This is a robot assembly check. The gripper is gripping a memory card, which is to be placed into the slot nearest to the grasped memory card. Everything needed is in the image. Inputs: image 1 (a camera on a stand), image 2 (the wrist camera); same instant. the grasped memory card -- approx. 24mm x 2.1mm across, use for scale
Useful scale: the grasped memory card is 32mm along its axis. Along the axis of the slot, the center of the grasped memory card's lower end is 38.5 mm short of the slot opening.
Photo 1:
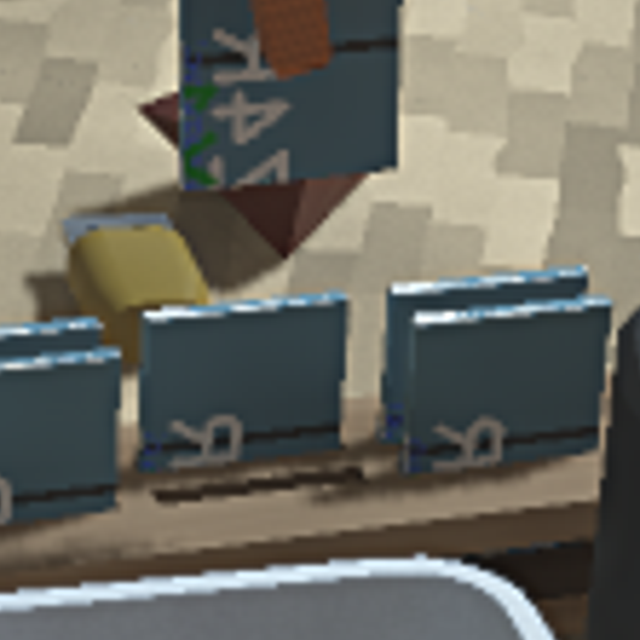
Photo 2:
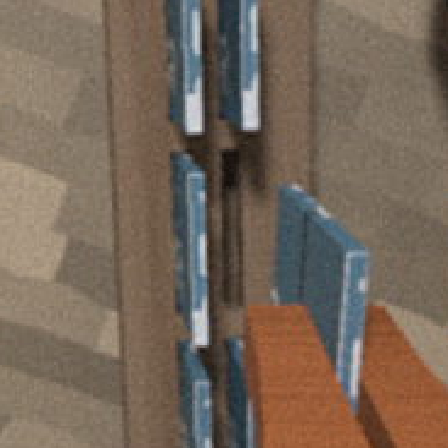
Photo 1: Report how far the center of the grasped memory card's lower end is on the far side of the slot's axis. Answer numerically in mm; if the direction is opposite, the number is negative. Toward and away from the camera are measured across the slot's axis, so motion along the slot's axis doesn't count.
0.4
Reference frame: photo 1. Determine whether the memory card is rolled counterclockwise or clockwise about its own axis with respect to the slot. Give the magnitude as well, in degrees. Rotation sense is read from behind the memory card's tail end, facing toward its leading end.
clockwise, 4°
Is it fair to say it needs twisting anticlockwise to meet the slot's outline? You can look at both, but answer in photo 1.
Yes
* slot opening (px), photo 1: x=259, y=485
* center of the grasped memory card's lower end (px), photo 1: x=288, y=177
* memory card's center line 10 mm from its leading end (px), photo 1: x=289, y=93
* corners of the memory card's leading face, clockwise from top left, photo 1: x=178, y=184, x=390, y=162, x=396, y=171, x=183, y=192
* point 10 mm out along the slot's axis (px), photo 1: x=264, y=408
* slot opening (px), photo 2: x=232, y=231
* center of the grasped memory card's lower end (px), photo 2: x=280, y=283
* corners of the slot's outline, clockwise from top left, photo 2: x=219, y=149, x=241, y=147, x=244, y=310, x=223, y=311
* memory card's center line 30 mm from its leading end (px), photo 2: x=343, y=370
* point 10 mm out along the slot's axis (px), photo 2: x=242, y=244
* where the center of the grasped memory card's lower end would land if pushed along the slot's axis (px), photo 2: x=232, y=222
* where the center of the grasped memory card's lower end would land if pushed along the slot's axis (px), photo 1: x=270, y=484
